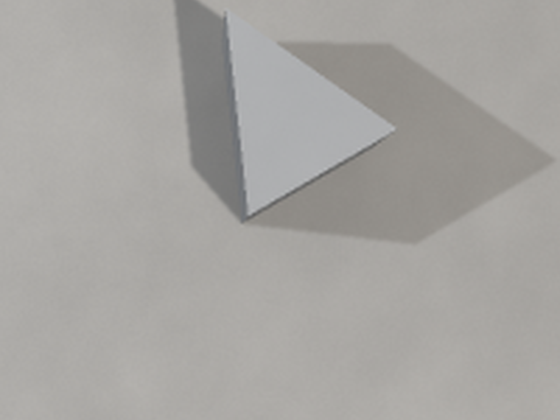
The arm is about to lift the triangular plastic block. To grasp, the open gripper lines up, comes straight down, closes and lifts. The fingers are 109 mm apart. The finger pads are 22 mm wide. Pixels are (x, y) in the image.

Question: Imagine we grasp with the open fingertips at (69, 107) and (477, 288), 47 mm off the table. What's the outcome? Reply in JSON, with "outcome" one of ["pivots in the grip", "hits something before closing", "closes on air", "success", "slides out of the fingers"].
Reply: {"outcome": "closes on air"}
